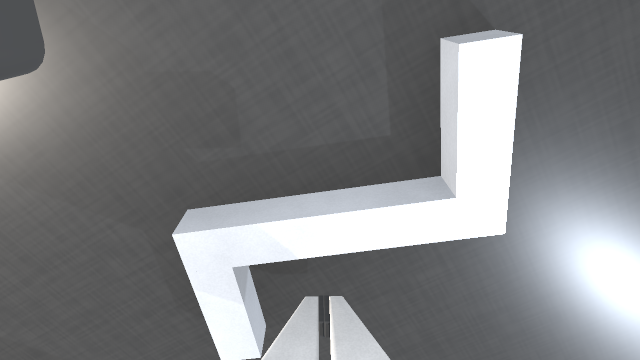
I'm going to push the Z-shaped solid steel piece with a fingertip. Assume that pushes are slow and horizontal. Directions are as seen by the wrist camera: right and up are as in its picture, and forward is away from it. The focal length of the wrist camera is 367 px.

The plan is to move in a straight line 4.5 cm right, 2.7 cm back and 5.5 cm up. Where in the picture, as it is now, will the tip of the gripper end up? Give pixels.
[457, 165]

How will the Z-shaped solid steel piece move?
It slides, and turns counterclockwise by about 15° (seen from above).

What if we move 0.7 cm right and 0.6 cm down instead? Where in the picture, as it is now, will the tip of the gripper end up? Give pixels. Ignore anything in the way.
[340, 316]
